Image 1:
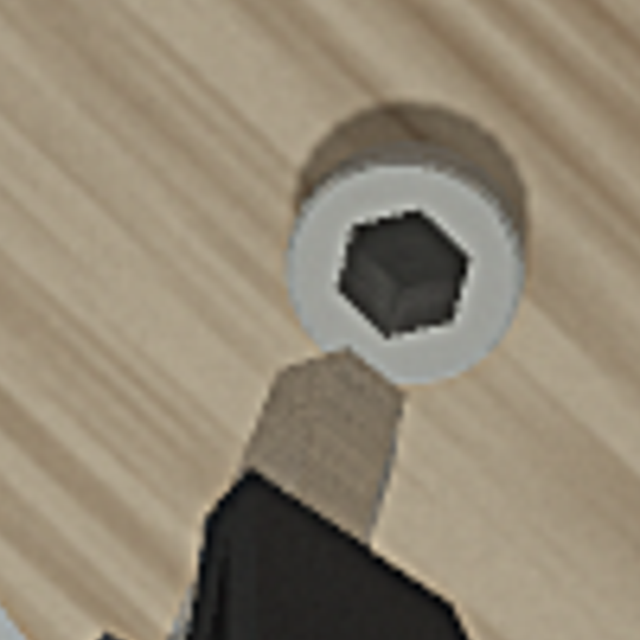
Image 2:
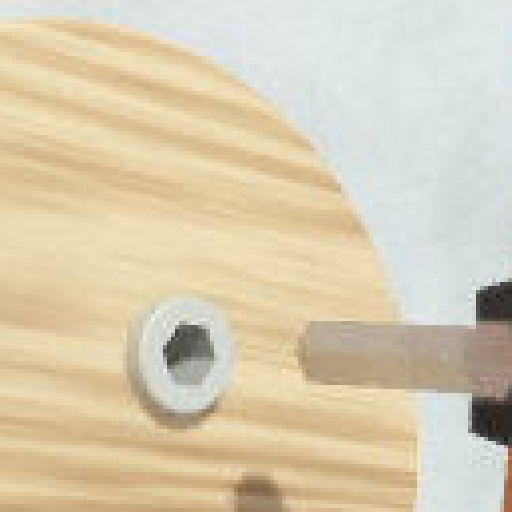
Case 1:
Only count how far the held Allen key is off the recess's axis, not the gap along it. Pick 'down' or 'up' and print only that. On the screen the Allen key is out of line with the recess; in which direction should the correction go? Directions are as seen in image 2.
down
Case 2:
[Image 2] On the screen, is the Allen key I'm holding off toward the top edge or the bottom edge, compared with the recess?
top
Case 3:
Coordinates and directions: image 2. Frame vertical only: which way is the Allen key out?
Toward the top
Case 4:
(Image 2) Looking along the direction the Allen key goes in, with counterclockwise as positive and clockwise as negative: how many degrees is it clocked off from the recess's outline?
5°
